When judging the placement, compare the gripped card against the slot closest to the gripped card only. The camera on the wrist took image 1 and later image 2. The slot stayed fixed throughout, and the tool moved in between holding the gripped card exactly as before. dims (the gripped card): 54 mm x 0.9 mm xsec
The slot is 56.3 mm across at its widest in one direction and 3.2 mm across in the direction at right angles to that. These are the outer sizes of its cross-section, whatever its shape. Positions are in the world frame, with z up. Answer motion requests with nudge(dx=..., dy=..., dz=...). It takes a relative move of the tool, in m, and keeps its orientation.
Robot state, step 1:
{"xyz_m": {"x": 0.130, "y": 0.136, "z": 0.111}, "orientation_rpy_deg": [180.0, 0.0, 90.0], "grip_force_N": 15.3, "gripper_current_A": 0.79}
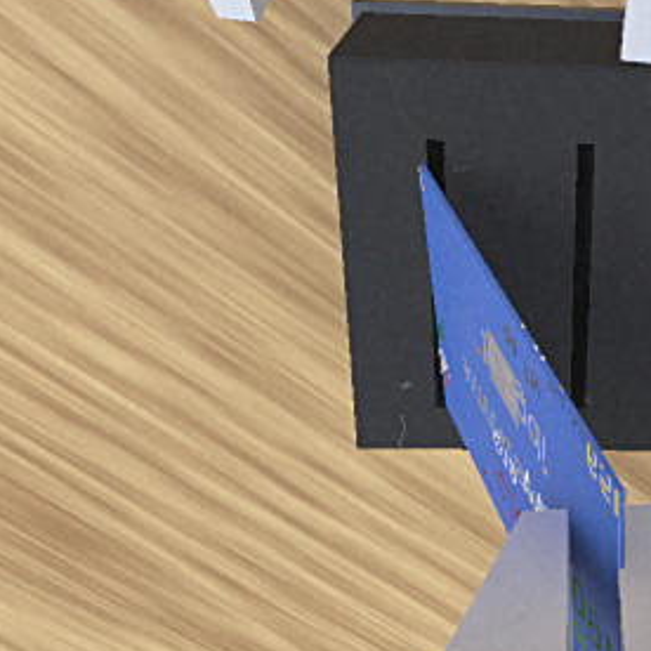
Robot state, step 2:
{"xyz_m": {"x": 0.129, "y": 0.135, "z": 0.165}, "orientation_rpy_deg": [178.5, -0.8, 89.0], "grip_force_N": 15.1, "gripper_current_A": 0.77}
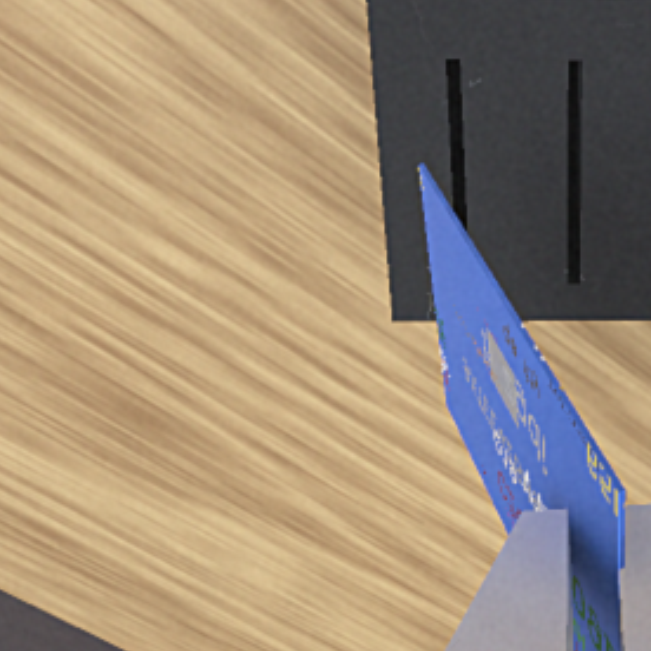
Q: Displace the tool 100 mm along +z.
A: nudge(dx=0.000, dy=0.000, dz=0.100)
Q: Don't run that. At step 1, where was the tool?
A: {"x": 0.130, "y": 0.136, "z": 0.111}
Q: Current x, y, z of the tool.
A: {"x": 0.129, "y": 0.135, "z": 0.165}
